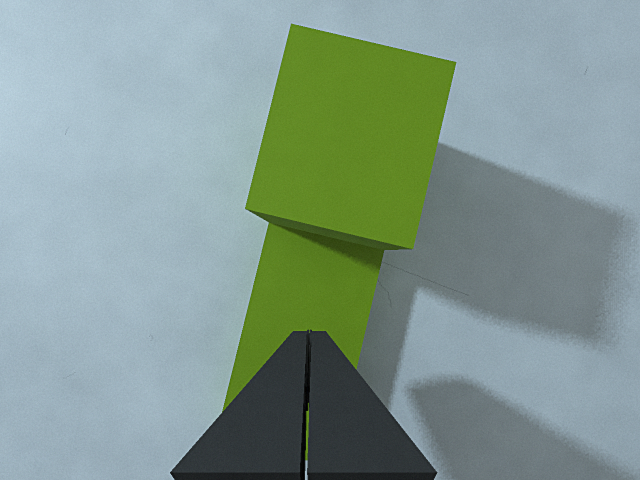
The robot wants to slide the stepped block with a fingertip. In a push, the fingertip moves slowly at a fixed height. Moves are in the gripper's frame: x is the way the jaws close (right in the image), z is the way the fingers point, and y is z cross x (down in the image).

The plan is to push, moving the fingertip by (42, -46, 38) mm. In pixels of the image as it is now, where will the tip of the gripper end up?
(419, 182)

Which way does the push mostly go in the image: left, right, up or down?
up

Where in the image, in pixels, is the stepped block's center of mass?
(333, 209)

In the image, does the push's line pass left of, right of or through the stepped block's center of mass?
Right of it

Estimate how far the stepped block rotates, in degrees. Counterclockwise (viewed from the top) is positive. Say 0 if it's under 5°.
24

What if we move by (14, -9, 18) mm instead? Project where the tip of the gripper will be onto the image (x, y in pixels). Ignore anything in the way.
(345, 289)

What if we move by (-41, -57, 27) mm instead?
(185, 170)
